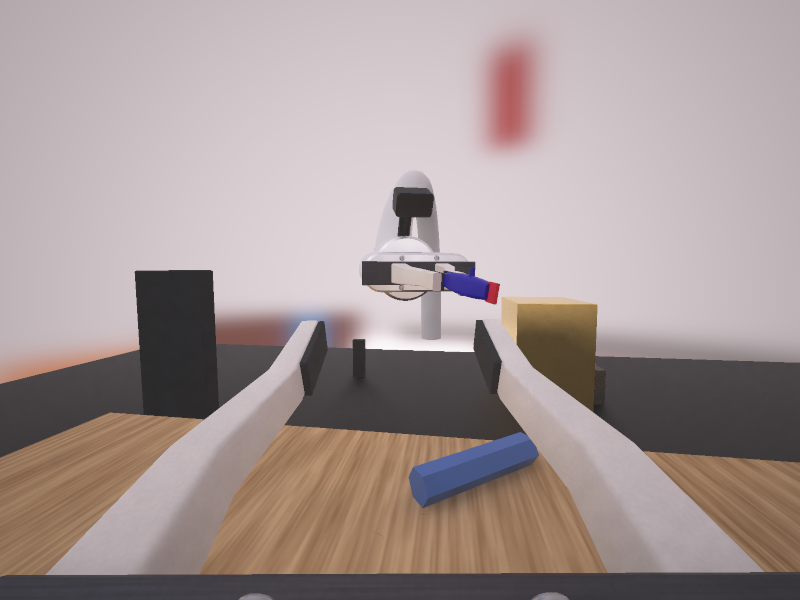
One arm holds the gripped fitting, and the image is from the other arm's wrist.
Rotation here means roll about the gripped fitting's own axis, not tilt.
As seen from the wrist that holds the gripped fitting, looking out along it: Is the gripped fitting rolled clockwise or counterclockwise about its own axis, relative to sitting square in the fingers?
counterclockwise
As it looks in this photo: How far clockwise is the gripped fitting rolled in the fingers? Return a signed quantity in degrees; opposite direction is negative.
7
